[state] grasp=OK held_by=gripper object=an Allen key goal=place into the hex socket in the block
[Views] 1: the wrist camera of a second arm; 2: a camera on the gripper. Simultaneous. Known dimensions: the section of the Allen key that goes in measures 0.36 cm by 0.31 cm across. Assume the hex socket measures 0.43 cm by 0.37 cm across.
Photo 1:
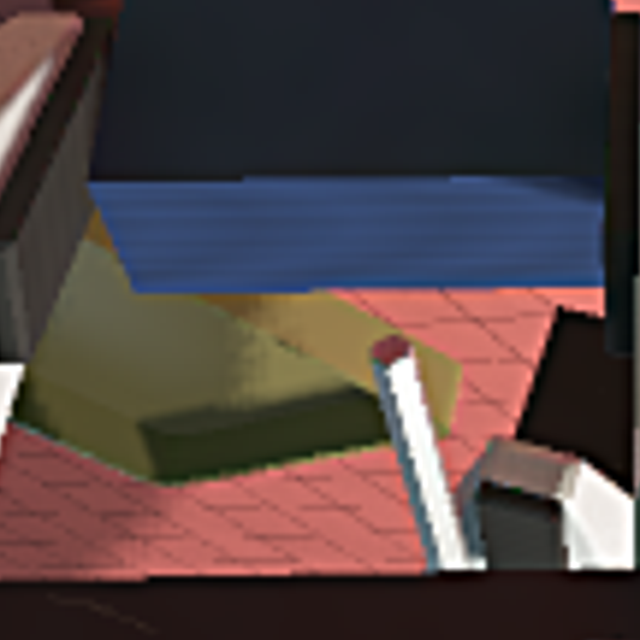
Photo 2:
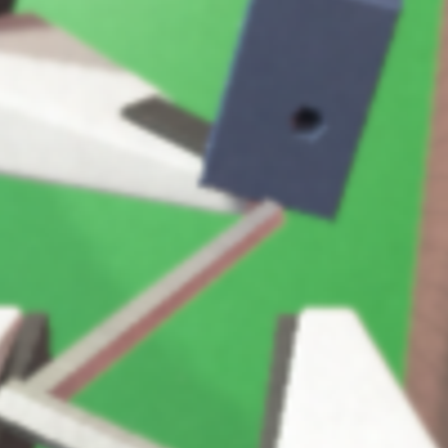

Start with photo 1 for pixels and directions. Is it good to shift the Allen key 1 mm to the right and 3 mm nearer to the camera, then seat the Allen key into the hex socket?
No. That move goes the wrong way. Swing the Allen key's tail end 18° further from the camera, pivoting on its tip. Roll it 2° anticlockwise, as seen from its tail end. Move the Allen key 1 mm to the right and 3 mm further from the camera. Then slide it straight in.
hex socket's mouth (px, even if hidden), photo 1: (351, 142)
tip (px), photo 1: (390, 349)
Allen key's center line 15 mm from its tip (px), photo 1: (423, 471)
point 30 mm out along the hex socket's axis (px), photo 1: (394, 326)
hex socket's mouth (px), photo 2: (307, 122)
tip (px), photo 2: (271, 215)
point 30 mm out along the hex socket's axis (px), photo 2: (293, 229)
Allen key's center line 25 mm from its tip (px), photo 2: (186, 281)
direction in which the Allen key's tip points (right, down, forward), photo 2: [0.22, -0.15, 0.96]
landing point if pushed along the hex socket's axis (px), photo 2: (286, 116)
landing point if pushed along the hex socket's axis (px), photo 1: (349, 178)
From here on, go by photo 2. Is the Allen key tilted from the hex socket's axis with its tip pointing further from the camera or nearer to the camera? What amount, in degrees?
9° further
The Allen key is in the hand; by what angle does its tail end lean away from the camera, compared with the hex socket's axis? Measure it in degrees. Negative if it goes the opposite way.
-9
